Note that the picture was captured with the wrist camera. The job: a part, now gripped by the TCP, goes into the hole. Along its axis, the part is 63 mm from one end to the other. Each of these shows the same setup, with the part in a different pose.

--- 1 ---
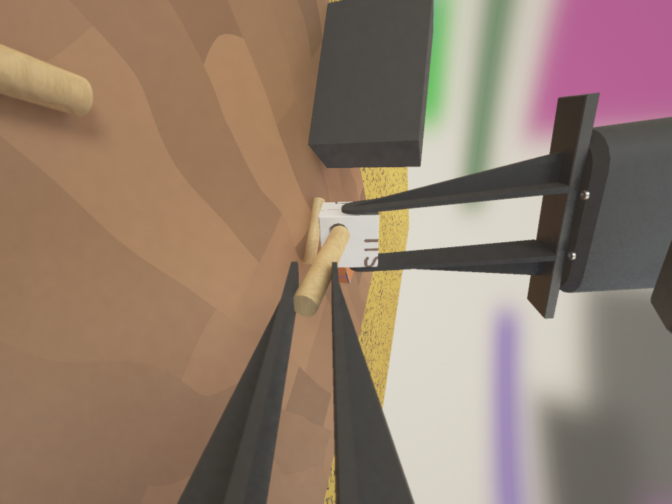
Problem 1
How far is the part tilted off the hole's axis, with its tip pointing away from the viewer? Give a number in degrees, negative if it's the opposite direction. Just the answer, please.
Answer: -8.6
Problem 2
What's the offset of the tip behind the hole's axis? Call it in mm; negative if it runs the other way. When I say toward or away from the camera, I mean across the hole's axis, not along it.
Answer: 0

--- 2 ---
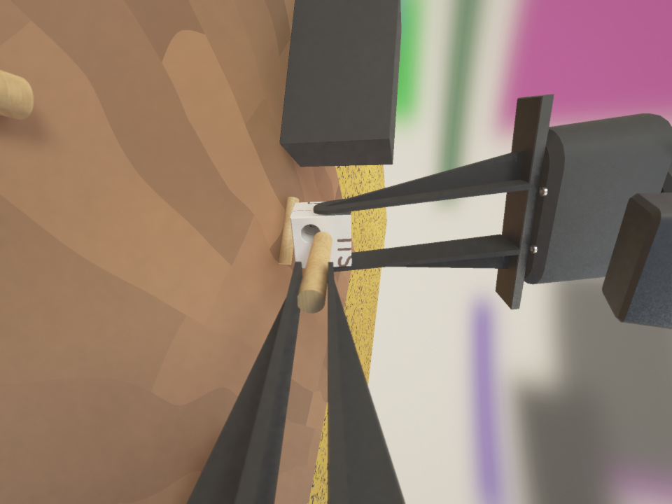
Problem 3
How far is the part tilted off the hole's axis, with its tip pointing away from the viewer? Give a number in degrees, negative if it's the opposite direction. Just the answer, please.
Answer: -0.4
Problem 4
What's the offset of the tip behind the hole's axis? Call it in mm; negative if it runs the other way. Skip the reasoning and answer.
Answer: 3

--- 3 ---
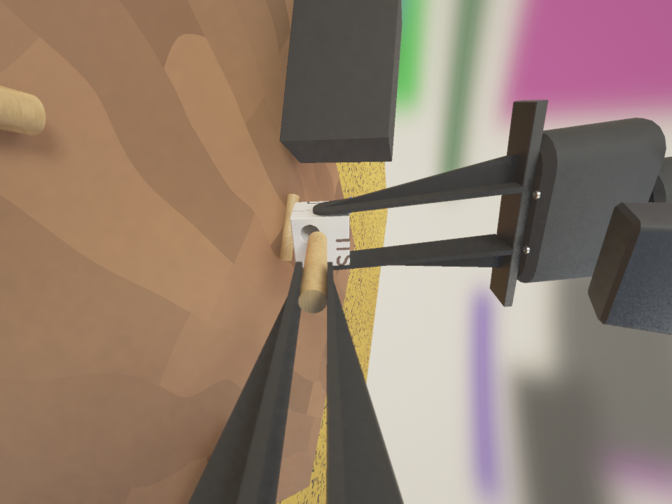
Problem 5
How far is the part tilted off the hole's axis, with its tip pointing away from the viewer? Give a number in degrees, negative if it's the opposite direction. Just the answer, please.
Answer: 2.0
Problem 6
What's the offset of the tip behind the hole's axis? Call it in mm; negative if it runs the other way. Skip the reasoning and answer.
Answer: 1

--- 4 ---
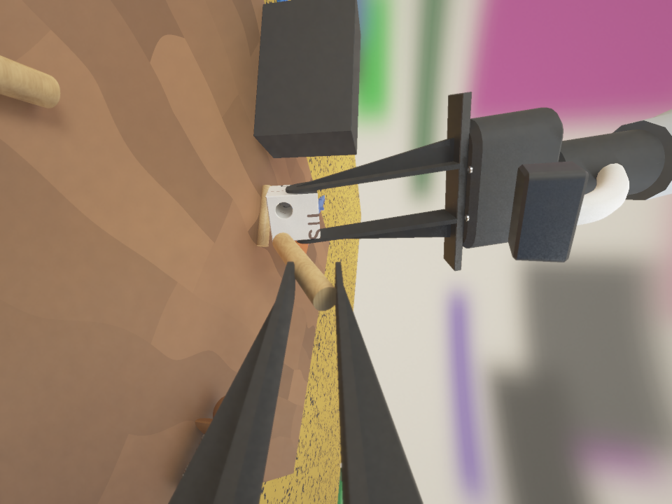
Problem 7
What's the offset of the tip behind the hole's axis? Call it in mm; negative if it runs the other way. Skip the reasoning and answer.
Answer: 7

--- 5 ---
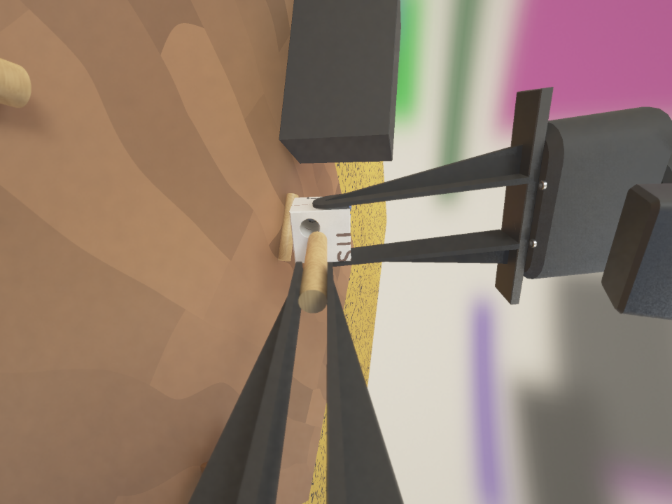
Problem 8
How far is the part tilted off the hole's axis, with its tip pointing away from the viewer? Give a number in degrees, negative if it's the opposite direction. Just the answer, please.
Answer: 0.0
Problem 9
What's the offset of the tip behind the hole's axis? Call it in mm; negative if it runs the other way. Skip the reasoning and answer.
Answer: 6
